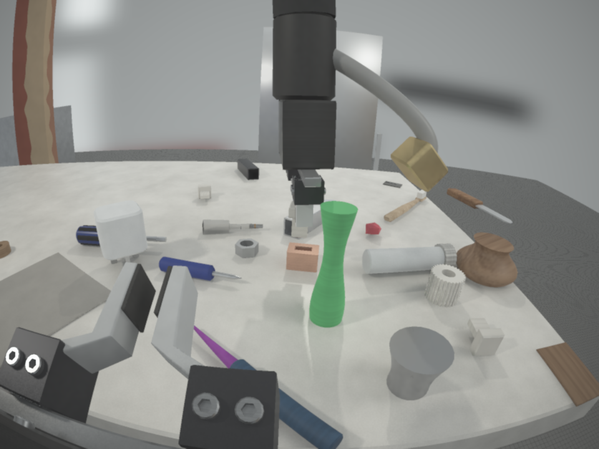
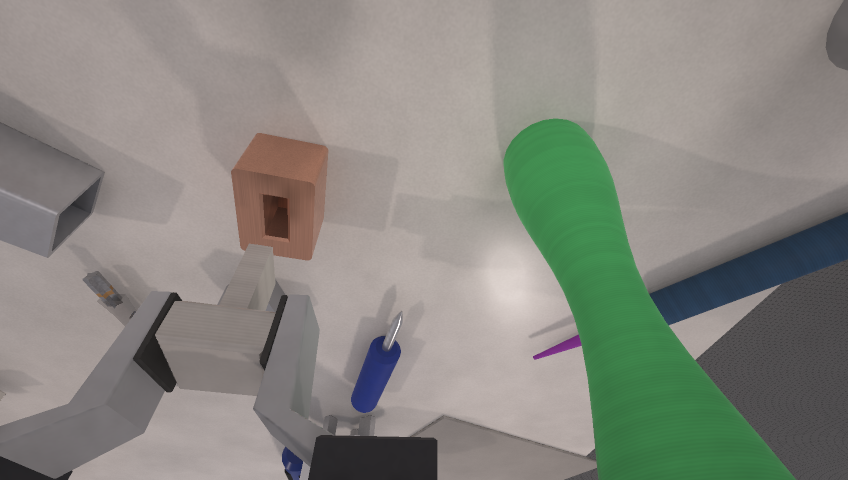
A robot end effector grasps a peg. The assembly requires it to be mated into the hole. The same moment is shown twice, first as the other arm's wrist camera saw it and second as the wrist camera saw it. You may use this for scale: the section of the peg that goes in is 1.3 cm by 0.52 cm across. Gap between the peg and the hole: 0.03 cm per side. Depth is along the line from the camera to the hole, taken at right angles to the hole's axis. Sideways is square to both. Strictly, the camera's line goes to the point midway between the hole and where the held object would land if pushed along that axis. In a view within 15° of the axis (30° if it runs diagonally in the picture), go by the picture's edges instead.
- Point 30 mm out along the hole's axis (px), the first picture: (305, 216)
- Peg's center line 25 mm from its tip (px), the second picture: (223, 356)
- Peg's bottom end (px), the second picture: (263, 263)
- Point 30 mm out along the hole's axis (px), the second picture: (232, 316)
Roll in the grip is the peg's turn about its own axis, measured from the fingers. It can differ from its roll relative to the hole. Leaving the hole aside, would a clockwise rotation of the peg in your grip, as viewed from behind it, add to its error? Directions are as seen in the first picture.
Yes
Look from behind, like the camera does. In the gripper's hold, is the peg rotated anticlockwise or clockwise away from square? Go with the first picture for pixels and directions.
It's rotated clockwise by 10.4 degrees.
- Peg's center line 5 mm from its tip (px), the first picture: (299, 231)
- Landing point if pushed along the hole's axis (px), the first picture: (298, 248)
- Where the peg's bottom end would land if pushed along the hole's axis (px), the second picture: (276, 231)
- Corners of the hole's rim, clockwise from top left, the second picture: (261, 195), (286, 200), (287, 240), (264, 236)
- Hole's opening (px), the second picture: (275, 219)
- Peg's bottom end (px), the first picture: (299, 236)
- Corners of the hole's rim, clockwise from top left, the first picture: (295, 246), (311, 247), (311, 250), (295, 249)
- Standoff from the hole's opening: 11.3 mm
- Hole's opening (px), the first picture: (303, 248)
